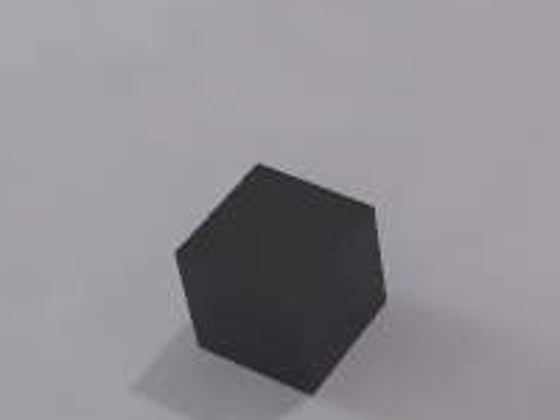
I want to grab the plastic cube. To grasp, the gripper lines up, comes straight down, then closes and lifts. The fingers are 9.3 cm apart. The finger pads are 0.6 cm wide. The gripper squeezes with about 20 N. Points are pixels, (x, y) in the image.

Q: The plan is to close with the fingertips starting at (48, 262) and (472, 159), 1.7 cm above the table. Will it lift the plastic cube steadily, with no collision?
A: No.
